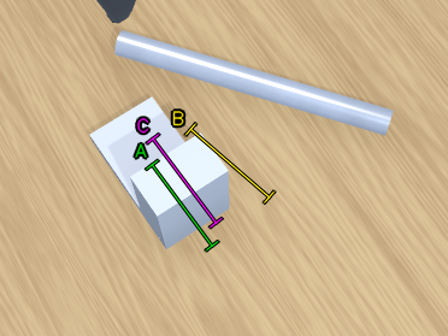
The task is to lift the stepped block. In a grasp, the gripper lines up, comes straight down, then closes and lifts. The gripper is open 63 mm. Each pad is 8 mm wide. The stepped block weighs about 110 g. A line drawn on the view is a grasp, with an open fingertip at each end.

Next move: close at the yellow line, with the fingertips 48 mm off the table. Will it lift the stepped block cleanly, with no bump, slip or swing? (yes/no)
no
